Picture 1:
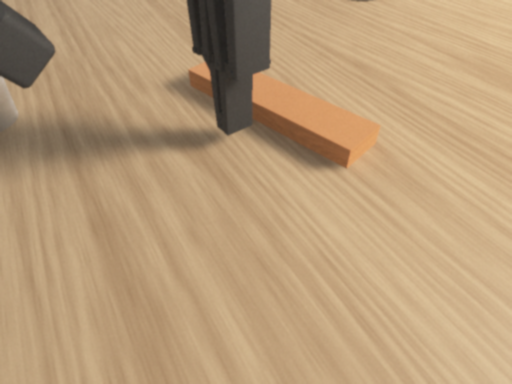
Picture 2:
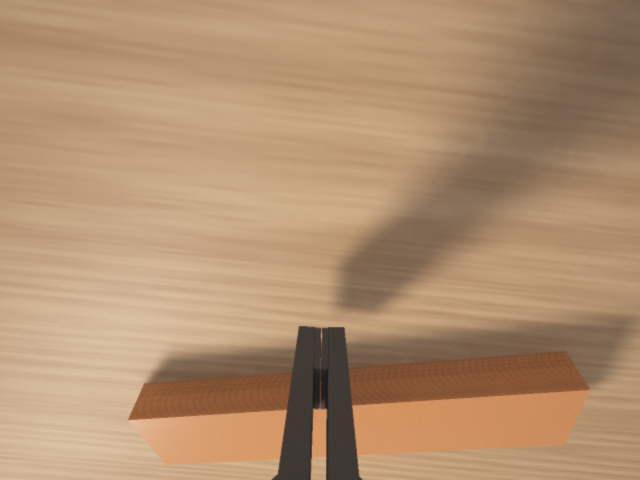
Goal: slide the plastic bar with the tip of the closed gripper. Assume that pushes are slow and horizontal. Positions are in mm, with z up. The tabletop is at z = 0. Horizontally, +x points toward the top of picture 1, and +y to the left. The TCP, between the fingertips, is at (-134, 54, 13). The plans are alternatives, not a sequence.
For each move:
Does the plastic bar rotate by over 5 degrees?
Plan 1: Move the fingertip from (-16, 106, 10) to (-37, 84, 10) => No
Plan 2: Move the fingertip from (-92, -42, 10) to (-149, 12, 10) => Yes
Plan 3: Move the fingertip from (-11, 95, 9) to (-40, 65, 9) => No
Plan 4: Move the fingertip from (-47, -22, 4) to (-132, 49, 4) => Yes
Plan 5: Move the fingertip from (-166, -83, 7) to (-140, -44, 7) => No
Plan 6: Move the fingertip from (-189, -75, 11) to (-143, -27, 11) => No
